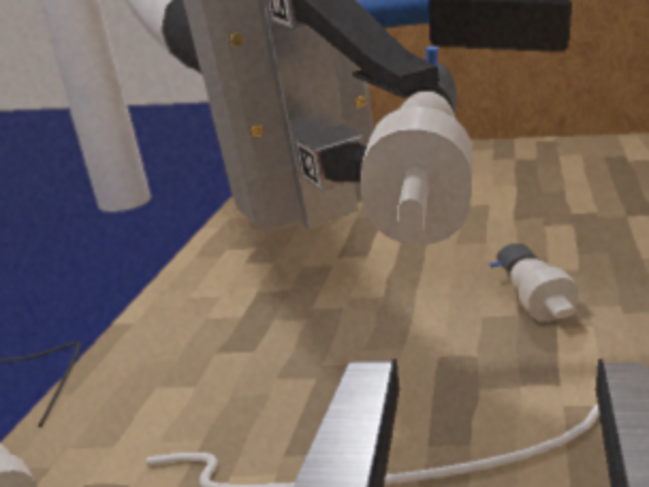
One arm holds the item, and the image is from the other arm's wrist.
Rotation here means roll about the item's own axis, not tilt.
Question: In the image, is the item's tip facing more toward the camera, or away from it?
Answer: toward

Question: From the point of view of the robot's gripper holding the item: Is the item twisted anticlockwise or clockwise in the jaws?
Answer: anticlockwise

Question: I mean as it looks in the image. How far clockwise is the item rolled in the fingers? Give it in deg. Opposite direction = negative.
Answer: 6

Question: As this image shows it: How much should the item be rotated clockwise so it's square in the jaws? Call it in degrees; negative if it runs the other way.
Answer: -6
